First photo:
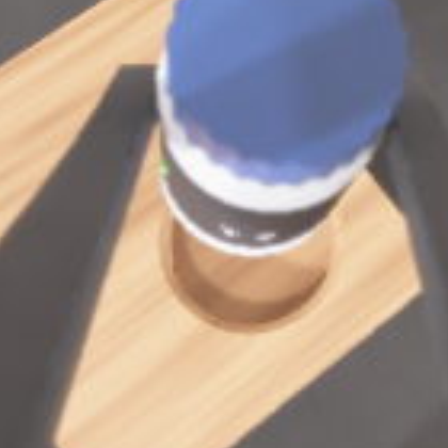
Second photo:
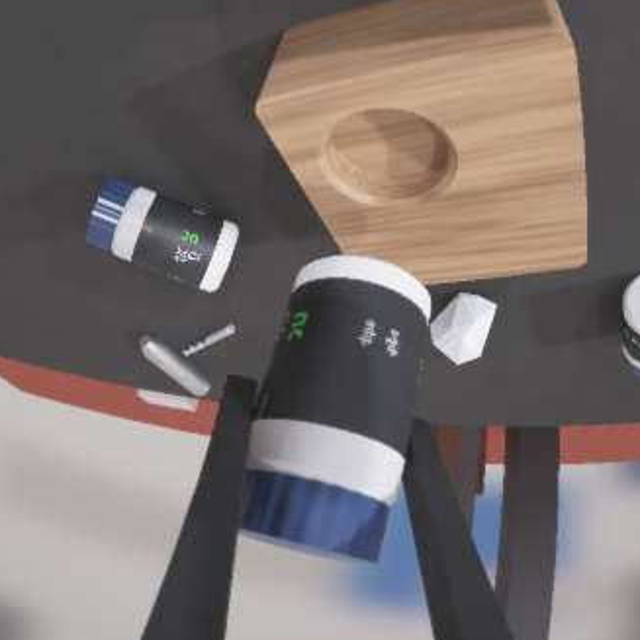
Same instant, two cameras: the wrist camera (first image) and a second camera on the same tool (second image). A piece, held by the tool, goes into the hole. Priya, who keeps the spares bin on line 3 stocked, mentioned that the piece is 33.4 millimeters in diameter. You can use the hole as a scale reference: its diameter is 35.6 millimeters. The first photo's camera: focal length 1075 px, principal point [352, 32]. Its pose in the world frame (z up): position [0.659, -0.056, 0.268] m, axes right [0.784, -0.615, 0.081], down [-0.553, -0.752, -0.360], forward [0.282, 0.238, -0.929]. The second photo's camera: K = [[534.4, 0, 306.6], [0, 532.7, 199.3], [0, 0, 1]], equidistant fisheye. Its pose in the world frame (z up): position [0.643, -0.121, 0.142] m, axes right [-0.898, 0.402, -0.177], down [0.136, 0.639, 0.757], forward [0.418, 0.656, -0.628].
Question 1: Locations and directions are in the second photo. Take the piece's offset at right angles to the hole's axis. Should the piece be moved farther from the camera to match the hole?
No

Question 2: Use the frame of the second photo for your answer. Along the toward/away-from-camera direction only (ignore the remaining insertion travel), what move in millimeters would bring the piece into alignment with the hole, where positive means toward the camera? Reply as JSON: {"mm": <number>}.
{"mm": 6.2}

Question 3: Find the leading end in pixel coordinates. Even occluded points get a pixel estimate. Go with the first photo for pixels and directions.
[253, 164]

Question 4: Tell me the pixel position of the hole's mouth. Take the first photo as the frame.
[252, 238]

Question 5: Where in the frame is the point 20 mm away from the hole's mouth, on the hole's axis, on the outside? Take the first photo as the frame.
[251, 219]

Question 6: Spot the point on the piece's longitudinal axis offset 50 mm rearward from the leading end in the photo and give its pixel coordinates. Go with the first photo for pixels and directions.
[279, 78]

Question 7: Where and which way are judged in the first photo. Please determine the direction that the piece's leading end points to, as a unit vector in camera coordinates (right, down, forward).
[-0.16, 0.35, 0.92]

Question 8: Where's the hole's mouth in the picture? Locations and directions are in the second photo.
[387, 162]

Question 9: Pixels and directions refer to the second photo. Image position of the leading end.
[364, 290]

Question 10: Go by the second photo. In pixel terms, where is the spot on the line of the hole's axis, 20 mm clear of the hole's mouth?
[381, 218]

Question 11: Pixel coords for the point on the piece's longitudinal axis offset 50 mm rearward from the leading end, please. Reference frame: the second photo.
[313, 490]

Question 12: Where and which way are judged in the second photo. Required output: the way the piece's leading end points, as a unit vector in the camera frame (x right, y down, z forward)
[0.25, -0.73, 0.63]

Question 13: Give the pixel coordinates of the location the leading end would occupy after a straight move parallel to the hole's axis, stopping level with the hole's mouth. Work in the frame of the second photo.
[379, 176]

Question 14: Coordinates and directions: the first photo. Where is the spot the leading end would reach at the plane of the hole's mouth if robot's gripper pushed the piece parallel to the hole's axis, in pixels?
[253, 207]
